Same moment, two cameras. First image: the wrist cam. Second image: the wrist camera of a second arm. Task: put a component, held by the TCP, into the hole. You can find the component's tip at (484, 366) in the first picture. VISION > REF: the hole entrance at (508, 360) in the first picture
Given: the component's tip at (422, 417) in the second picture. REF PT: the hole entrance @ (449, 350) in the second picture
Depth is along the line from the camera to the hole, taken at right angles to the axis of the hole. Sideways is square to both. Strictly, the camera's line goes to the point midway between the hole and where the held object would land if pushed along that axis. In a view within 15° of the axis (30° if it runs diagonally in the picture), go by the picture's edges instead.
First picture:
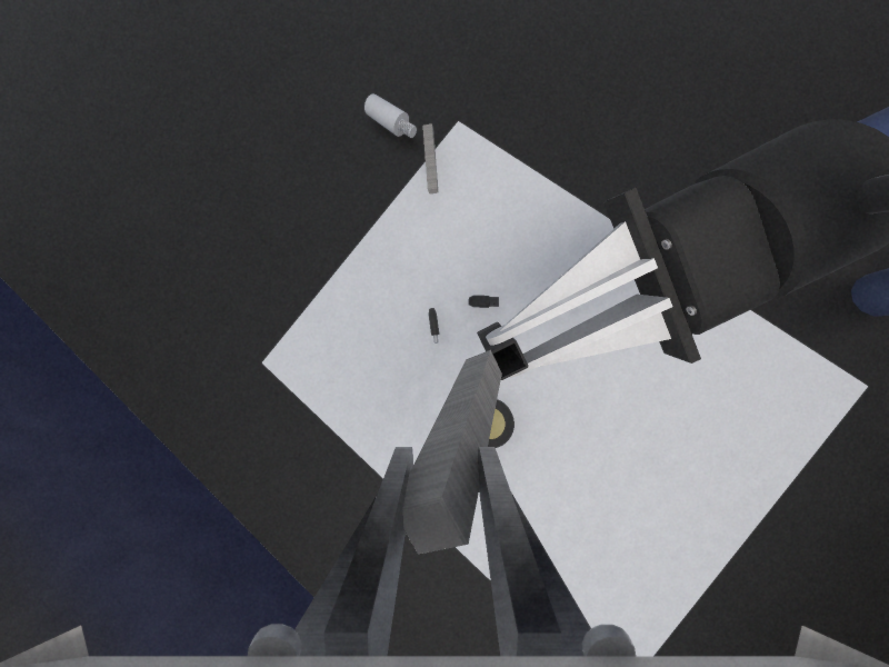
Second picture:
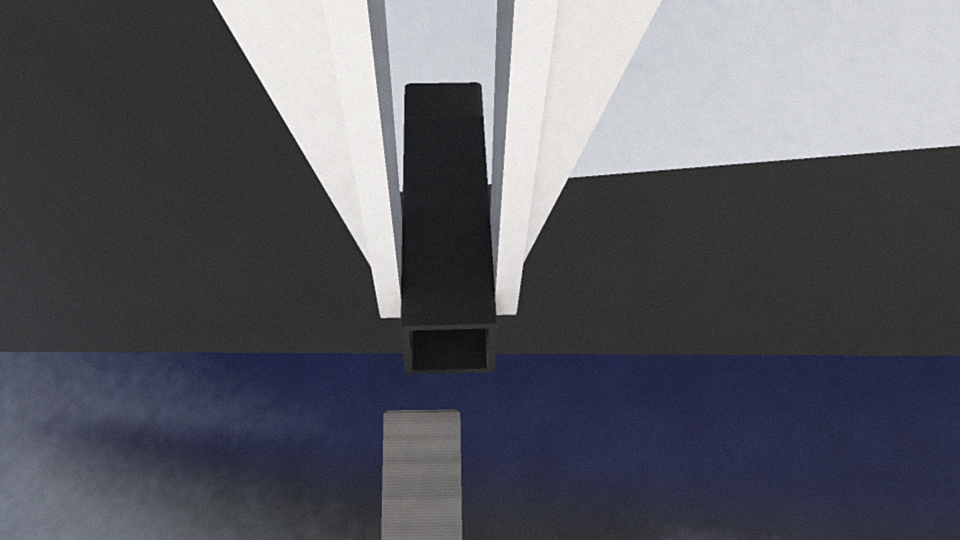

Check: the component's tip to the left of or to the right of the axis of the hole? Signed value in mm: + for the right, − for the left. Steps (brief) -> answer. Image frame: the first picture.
Tip at (484, 366), hole at (508, 360)
Gap along the axis ≈ 6.5 mm
Pushed straight in, it lands at (482, 362)
Its miss has a component of 23.3 px to the left
Scale that way ≈ 2.04 px/mm
Offset = 23.3 / 2.04 = 11.4 mm
Answer: -11.4
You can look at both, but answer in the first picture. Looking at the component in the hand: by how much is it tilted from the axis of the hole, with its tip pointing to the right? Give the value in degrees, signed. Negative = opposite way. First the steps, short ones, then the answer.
Tip at (484, 366)
50 mm back along its center line: (465, 420)
If it were straight, that would be at (500, 408)
The difference has a component of 37.3 px to the left
At about 2.98 px/mm, that's 37.3 / 2.98 = 12.5 mm
Its tail end leans asin(12.5 / 50) = 14° that way, so its tip points to the right
Answer: +14
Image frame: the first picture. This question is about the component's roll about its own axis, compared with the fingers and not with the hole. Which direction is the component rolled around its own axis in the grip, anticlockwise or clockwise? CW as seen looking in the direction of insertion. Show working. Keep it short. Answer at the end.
Across its tip, its midline runs from (473, 370) to (495, 361)
Square in the fingers, that would run from (472, 364) to (496, 367)
So it's rolled about 27° anticlockwise
Answer: Anticlockwise
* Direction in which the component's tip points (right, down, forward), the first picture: [0.23, -0.29, 0.93]
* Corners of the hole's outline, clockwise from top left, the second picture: (408, 330), (489, 328), (487, 368), (412, 370)
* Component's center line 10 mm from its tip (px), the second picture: (422, 475)
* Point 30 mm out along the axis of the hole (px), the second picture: (453, 524)
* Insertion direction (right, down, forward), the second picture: [-0.04, -0.80, 0.59]
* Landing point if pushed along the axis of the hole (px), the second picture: (422, 384)
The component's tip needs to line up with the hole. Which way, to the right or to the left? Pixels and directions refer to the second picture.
Right
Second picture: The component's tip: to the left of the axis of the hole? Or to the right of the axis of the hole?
Left
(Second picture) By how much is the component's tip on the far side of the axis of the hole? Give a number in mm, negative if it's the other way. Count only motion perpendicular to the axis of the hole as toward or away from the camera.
+11.6
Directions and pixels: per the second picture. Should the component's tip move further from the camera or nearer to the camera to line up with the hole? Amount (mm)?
11.6 mm nearer
